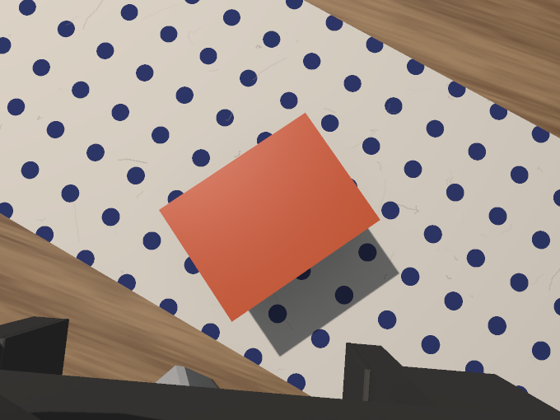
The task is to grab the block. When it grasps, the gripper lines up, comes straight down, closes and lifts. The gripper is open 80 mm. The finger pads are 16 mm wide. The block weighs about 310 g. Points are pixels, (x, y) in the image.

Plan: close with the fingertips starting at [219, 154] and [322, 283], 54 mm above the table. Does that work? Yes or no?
Yes
